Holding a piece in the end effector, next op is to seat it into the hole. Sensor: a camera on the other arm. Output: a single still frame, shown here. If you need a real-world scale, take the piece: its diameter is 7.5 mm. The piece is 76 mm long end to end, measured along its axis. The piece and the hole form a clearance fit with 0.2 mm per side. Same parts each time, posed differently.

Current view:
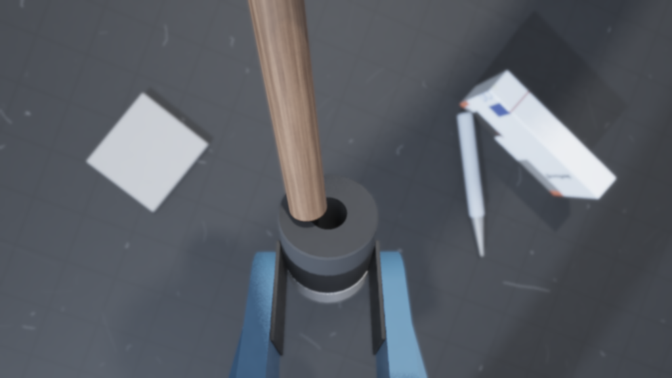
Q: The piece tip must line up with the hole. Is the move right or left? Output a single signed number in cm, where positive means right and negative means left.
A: 0.40
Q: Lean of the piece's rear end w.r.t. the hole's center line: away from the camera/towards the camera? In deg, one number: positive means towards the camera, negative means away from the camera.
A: -12
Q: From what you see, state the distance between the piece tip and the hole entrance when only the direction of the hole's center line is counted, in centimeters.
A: 0.22

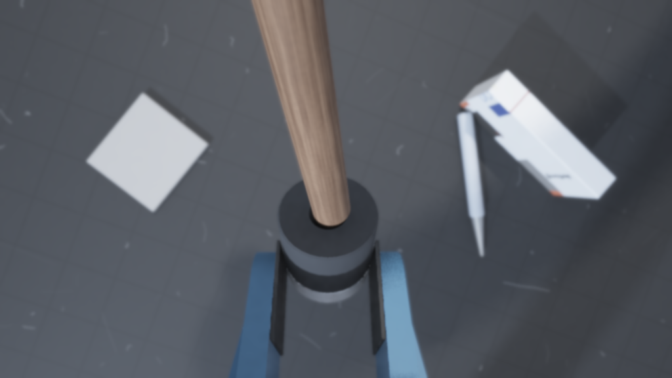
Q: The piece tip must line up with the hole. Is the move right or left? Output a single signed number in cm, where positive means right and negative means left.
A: -0.07
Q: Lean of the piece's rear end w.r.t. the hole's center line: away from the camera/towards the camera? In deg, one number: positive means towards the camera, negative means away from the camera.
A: 3
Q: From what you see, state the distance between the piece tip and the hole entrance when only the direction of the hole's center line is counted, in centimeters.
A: 0.33

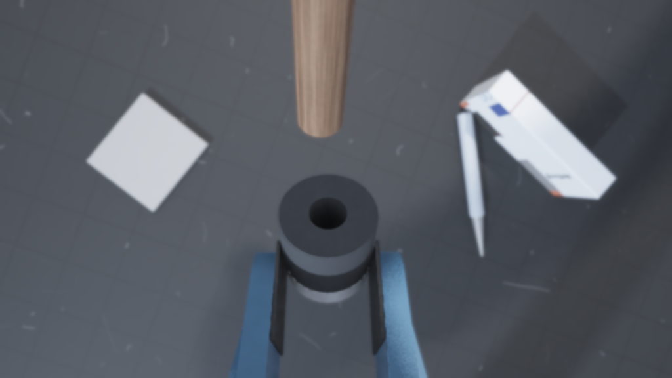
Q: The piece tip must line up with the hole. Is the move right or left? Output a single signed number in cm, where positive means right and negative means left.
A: 0.12
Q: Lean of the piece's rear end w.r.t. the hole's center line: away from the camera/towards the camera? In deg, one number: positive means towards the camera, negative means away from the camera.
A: 5
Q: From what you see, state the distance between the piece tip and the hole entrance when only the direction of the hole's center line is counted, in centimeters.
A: 2.32

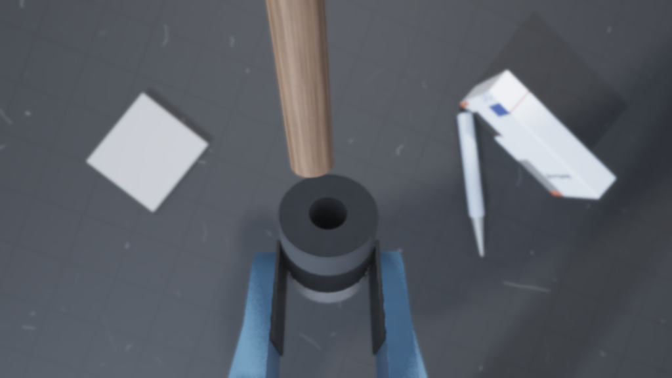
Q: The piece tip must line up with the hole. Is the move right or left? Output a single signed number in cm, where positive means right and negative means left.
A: 0.27
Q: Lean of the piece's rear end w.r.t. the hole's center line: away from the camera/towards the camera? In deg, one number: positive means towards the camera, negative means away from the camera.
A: -11
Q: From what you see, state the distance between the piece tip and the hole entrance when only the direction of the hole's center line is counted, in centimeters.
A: 1.60

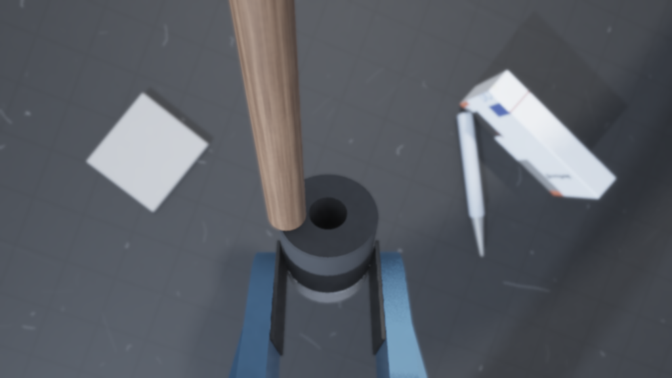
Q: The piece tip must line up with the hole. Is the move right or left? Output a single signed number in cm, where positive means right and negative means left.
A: 0.82
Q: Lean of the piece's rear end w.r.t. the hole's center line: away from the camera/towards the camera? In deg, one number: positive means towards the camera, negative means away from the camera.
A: -3
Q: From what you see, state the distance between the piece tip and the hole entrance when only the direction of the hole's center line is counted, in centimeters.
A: 0.19

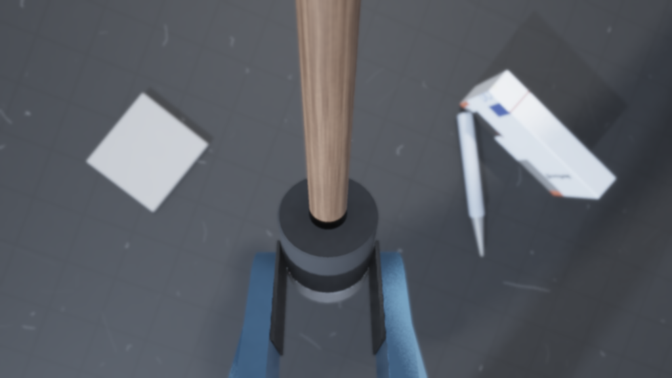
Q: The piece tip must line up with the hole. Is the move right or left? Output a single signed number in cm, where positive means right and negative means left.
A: 0.00
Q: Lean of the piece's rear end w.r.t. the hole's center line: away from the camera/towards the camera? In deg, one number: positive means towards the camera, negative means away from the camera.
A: 0
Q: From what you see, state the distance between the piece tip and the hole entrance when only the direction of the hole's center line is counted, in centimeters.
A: 0.28

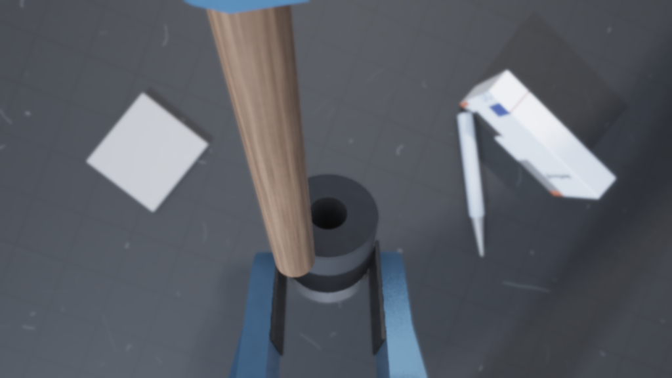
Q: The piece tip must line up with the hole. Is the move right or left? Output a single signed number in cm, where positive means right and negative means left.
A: 0.70
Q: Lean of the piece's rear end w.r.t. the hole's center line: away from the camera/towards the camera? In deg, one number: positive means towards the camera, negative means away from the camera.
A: -1
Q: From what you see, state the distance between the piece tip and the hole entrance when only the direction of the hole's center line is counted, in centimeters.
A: 0.02

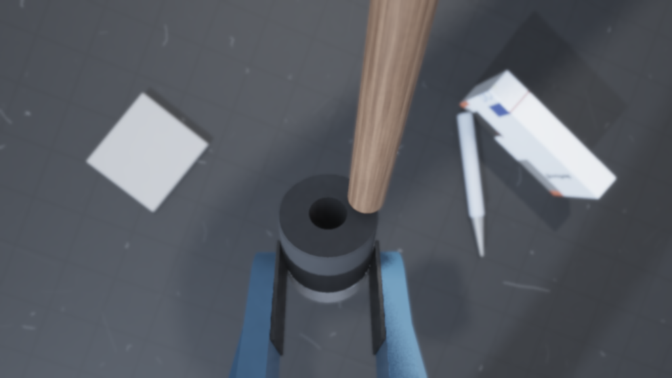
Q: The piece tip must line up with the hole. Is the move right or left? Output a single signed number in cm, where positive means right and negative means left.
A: -0.75
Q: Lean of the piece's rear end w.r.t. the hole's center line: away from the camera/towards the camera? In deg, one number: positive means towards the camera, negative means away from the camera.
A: 4
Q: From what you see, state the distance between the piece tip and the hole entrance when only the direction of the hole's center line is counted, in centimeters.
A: 0.30
